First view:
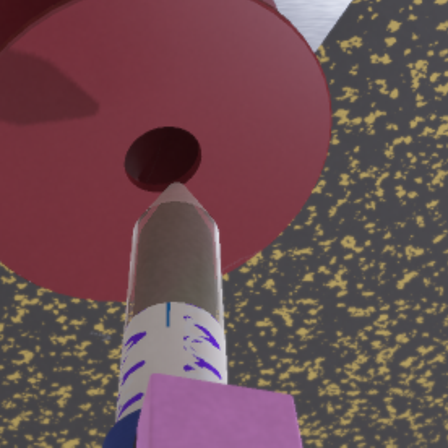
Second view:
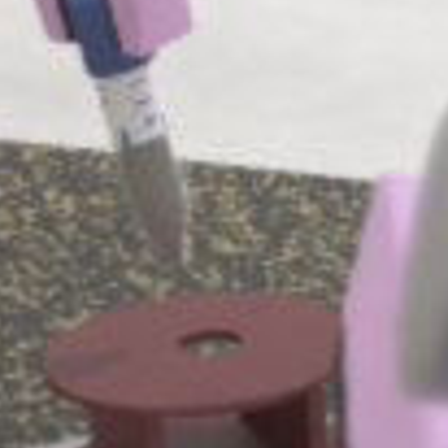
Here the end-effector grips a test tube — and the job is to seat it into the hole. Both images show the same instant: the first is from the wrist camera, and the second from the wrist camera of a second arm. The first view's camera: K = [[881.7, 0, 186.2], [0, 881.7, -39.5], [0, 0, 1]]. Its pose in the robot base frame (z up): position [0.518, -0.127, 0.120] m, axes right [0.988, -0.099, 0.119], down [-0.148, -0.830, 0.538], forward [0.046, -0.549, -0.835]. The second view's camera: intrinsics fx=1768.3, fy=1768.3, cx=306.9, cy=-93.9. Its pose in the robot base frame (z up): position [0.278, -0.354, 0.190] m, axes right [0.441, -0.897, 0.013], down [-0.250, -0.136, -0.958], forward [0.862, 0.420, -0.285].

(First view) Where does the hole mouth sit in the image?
[163, 159]
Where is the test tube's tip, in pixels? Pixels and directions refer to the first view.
[176, 191]
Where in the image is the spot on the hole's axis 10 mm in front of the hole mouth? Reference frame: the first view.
[178, 204]
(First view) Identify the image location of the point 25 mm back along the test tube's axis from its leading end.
[174, 340]
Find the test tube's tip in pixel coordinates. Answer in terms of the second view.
[176, 263]
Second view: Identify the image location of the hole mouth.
[209, 341]
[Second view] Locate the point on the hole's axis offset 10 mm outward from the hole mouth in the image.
[205, 286]
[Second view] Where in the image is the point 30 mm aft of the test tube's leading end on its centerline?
[133, 107]
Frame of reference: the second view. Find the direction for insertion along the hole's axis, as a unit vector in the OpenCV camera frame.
[0.06, 0.99, 0.12]
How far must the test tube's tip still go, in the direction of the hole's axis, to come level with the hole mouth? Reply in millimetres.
13.7 mm
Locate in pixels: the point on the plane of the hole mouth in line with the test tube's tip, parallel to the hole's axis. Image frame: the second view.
[182, 338]
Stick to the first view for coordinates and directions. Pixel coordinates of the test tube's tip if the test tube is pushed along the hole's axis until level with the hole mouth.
[156, 129]
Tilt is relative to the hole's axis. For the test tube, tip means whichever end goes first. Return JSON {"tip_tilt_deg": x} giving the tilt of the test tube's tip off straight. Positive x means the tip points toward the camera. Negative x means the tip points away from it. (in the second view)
{"tip_tilt_deg": -8}
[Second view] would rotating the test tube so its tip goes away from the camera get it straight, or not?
no
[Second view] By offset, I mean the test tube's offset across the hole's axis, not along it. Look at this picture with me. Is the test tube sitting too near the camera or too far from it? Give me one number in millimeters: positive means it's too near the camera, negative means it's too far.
-2.6 mm
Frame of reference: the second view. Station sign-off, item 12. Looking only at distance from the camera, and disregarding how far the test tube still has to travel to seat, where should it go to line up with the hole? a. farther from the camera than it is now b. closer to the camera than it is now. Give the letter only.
b
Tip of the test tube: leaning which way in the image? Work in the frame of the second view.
Right
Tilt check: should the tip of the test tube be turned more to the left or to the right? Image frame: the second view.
left
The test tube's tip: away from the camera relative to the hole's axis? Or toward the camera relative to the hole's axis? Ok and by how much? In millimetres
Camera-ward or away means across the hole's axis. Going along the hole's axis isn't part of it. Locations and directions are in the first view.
toward, 5.4 mm
